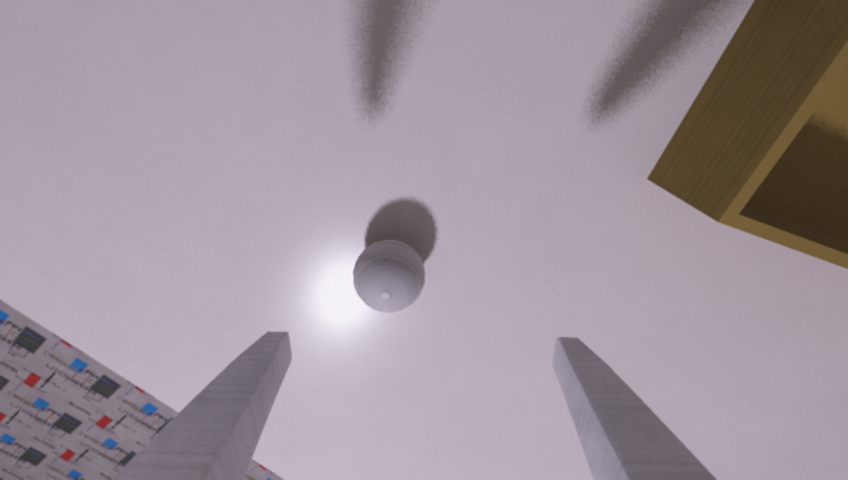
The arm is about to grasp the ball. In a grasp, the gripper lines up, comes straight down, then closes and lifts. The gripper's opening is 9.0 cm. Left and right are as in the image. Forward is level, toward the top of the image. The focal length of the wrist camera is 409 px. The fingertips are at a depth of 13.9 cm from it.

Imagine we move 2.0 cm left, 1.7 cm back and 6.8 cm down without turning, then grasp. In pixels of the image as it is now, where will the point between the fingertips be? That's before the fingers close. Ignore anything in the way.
[385, 284]

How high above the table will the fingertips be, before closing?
2.2 cm

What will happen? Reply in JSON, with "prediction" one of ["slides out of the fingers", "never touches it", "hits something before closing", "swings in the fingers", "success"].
{"prediction": "success"}

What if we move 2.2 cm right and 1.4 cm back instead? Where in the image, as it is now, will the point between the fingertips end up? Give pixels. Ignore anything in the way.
[485, 377]

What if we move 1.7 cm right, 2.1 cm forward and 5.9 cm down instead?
[460, 224]

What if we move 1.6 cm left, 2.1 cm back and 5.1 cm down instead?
[391, 310]

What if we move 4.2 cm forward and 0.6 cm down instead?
[422, 226]

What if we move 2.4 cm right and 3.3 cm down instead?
[480, 294]

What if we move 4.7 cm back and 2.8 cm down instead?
[423, 388]

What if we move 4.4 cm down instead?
[423, 280]

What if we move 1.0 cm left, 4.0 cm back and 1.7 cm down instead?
[398, 395]
